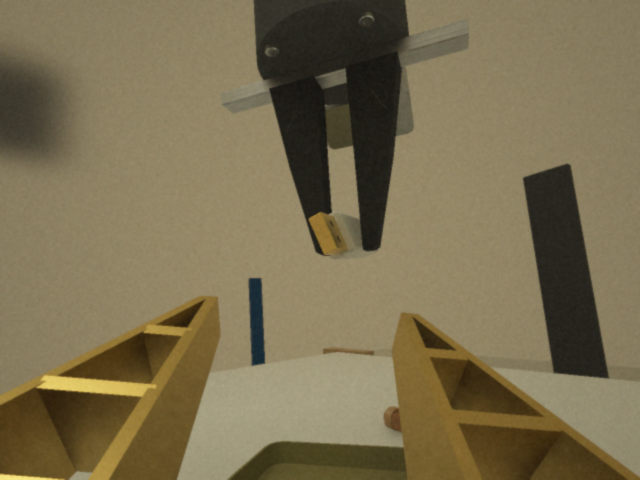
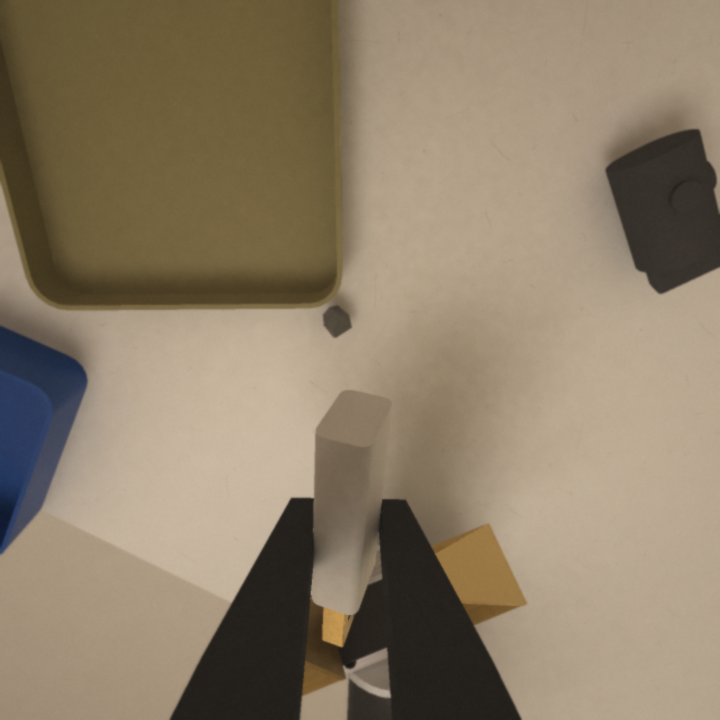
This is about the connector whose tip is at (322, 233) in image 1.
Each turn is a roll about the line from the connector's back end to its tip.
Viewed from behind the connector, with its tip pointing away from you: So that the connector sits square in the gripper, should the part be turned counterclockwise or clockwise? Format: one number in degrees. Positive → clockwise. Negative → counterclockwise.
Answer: -19
